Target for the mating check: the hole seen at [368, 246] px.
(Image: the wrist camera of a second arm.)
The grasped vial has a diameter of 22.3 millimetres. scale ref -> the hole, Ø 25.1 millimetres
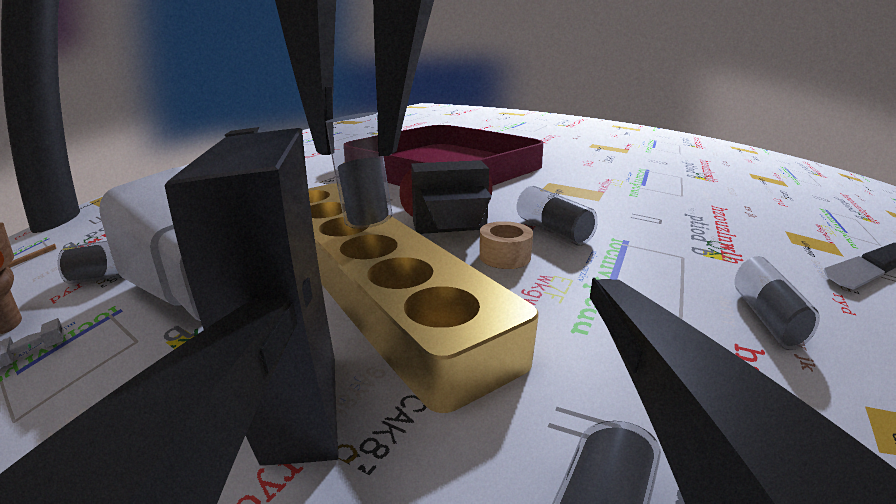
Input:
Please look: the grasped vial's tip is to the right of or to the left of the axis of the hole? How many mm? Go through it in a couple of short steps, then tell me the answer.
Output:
Lower end at (368, 220), hole at (368, 246)
Gap along the axis ≈ 5.9 mm
Pushed straight in, it lands at (369, 232)
Its miss has a component of 2.5 px right
Scale that way ≈ 2.24 px/mm
Offset = 2.5 / 2.24 = 1.1 mm
So: 1.1 mm right
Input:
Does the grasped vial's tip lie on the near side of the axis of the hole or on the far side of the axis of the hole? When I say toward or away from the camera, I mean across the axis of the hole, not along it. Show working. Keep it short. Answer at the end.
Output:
Lower end at (368, 220), hole at (368, 246)
Gap along the axis ≈ 5.9 mm
Pushed straight in, it lands at (369, 232)
Its miss has a component of 13.8 px to the far side
Scale that way ≈ 0.9 px/mm
Offset = 13.8 / 0.9 = 15.3 mm
So: far side
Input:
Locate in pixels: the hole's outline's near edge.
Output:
(369, 259)
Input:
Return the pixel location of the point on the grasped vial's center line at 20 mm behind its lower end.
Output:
(361, 178)
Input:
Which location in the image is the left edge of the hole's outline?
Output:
(339, 248)
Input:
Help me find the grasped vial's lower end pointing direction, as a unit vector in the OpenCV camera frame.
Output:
[0.11, 0.90, 0.42]
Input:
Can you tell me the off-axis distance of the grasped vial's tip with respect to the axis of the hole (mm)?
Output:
15.3
